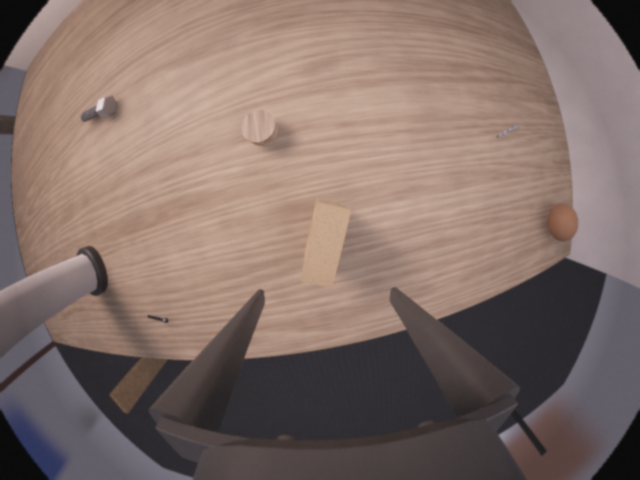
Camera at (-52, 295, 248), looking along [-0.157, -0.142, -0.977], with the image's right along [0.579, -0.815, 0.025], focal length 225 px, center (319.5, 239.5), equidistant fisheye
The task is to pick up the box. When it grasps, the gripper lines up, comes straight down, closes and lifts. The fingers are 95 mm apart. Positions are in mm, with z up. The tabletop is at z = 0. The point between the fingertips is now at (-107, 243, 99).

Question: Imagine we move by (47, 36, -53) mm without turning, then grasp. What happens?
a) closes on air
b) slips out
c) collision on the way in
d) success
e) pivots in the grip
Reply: d

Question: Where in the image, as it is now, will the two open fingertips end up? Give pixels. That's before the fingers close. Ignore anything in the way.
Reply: (270, 210) and (374, 210)

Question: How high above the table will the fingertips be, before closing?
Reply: 46 mm
